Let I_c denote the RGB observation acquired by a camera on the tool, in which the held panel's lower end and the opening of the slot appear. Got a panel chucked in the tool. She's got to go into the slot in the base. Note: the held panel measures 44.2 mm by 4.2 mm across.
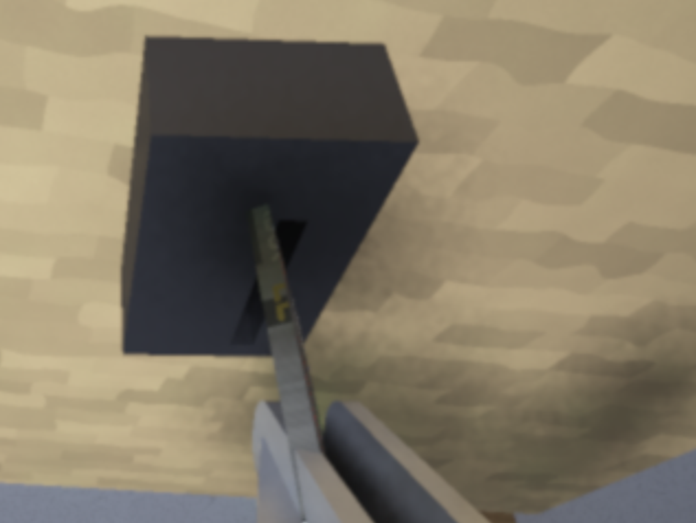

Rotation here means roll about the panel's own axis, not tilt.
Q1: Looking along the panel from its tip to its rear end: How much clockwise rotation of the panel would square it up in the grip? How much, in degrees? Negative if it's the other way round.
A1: -23
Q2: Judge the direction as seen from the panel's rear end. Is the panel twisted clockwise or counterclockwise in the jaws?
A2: Counterclockwise
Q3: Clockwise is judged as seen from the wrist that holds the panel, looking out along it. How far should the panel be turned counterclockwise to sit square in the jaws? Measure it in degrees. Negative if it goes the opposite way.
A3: -23
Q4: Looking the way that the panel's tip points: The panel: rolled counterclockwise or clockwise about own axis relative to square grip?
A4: Counterclockwise
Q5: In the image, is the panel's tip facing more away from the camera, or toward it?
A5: Away
